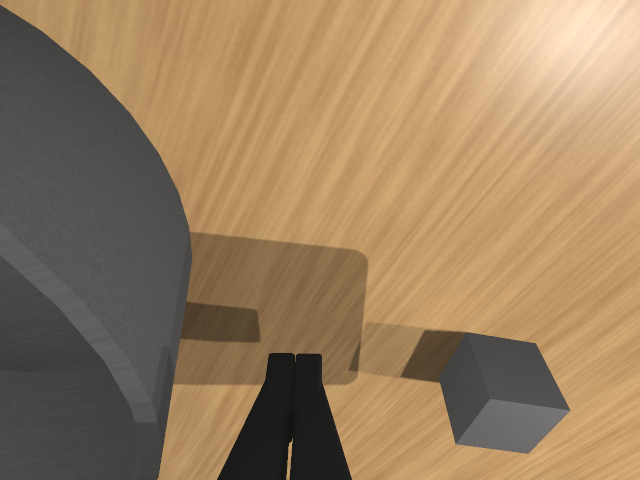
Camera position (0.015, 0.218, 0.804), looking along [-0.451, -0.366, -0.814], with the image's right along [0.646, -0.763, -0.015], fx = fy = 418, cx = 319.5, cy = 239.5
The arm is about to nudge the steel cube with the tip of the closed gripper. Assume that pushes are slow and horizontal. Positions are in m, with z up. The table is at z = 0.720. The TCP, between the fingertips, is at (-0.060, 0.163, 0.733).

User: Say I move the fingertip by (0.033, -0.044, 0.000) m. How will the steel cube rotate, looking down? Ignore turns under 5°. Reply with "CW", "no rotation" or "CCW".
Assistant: CW
